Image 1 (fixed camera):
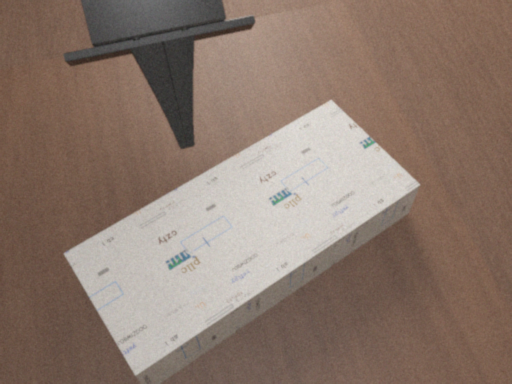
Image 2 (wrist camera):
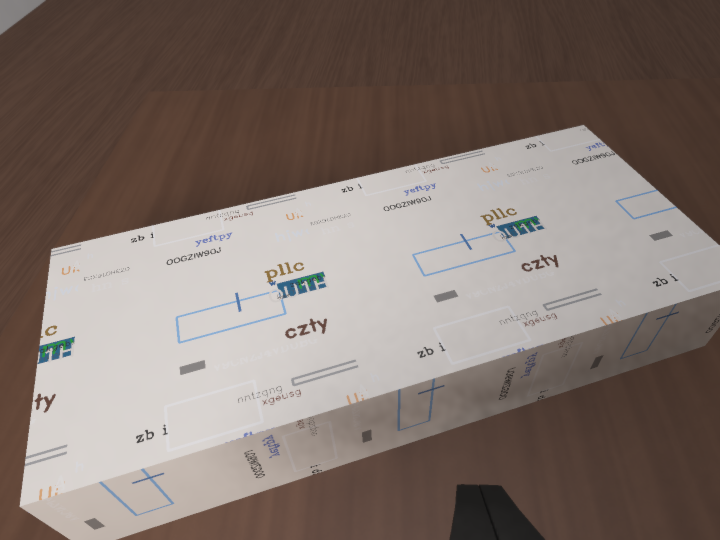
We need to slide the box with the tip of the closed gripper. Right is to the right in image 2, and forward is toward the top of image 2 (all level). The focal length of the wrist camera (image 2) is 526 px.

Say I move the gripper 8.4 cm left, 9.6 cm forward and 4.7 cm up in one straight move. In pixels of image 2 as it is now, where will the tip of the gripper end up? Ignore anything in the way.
(180, 128)

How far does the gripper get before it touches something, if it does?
All the way

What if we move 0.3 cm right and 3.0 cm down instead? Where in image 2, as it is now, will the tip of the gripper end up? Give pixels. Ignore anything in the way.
(476, 528)

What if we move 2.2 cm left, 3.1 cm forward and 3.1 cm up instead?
(384, 319)

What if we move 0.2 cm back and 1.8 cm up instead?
(489, 472)

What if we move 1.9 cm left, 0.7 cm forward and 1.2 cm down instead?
(401, 483)

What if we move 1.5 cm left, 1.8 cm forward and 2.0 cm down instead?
(412, 456)

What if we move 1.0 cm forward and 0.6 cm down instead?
(470, 463)

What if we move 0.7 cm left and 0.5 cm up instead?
(451, 484)

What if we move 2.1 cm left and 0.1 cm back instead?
(394, 498)
